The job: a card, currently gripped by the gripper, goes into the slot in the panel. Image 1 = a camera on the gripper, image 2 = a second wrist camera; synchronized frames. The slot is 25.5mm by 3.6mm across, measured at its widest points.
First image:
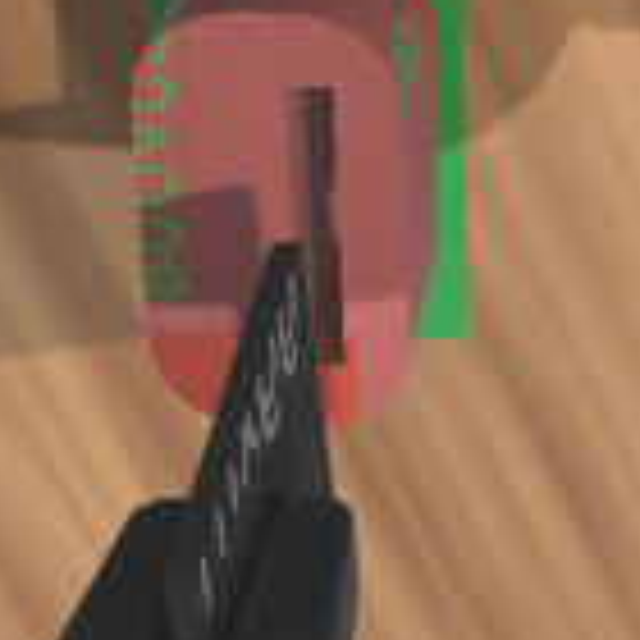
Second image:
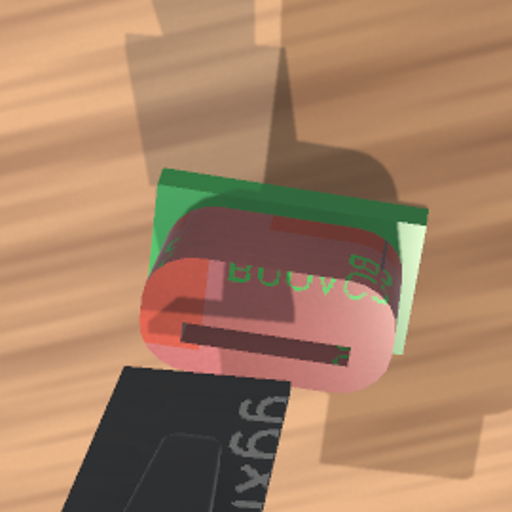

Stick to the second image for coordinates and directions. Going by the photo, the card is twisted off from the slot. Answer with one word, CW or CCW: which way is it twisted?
CCW

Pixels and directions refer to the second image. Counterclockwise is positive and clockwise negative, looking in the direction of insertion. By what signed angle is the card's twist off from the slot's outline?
+4°

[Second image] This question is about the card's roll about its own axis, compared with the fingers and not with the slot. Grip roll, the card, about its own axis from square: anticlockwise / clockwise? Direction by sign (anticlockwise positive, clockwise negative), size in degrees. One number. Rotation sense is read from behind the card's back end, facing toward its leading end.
2

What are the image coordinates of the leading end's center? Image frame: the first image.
(305, 374)

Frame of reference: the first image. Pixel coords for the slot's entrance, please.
(315, 229)

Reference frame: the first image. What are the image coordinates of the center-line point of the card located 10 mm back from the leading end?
(277, 471)

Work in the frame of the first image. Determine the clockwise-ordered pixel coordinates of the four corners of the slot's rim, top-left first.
(285, 86), (332, 87), (344, 365), (299, 364)

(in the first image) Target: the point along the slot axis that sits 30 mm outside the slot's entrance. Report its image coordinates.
(217, 519)

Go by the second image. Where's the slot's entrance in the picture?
(265, 344)

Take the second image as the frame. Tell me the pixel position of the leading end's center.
(208, 378)

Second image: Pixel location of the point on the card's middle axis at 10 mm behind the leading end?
(191, 428)

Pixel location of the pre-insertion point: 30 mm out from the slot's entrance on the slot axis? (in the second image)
(223, 497)

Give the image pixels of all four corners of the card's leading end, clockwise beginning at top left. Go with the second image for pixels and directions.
(124, 364), (291, 380), (290, 391), (124, 376)

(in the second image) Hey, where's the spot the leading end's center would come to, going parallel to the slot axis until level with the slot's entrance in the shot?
(220, 341)

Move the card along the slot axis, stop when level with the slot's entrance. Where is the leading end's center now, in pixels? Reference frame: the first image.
(327, 302)
